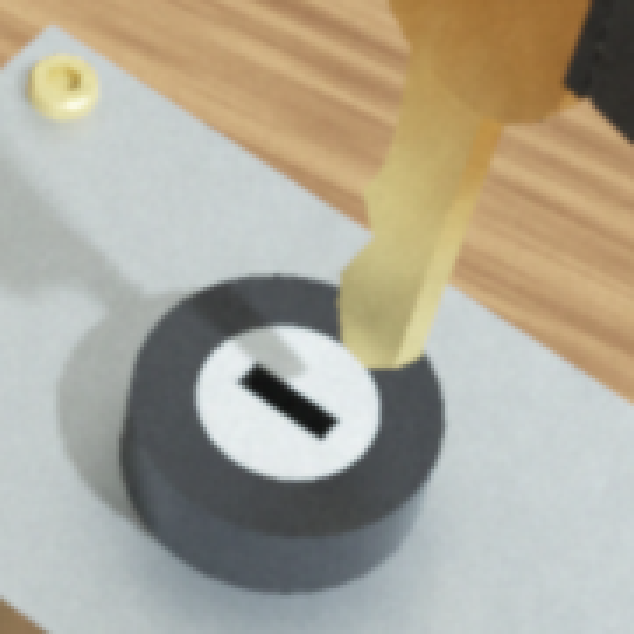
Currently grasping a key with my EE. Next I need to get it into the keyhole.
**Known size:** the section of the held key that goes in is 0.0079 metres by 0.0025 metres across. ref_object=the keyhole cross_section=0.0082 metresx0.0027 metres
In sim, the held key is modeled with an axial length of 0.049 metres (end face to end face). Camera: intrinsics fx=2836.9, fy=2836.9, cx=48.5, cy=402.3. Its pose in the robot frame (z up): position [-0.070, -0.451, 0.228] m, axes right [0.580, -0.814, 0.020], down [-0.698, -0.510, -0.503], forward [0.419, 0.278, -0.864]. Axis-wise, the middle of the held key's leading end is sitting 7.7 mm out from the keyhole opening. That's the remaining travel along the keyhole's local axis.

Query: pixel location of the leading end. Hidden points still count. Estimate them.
(365, 351)
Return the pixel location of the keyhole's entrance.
(288, 401)
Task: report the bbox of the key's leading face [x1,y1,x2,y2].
[343, 334, 388, 368]
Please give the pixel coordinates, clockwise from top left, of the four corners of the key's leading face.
(343, 346), (369, 334), (388, 356), (362, 368)
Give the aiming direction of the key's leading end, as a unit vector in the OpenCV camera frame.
[-0.13, 0.62, 0.77]
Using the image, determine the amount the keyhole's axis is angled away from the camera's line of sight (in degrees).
35°
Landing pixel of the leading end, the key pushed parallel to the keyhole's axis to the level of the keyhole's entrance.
(348, 409)
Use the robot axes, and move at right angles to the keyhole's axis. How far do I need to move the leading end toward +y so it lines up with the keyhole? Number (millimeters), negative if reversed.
4.0
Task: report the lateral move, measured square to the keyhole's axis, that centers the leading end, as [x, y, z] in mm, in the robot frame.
[-2.3, 4.0, 0.2]
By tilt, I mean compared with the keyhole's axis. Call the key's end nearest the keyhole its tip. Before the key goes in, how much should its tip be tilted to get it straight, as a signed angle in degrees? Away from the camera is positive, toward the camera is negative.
+5°
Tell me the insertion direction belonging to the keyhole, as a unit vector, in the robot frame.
[-0.09, 0.01, -1.00]
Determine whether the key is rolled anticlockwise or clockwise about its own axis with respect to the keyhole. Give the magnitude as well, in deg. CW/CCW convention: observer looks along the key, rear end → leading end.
Clockwise, 18°
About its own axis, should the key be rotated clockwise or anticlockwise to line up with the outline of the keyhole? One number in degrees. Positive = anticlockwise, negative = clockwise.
18
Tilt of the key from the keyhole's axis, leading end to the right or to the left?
Left
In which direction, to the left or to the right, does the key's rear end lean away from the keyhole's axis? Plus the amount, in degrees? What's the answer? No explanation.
Right, 2°
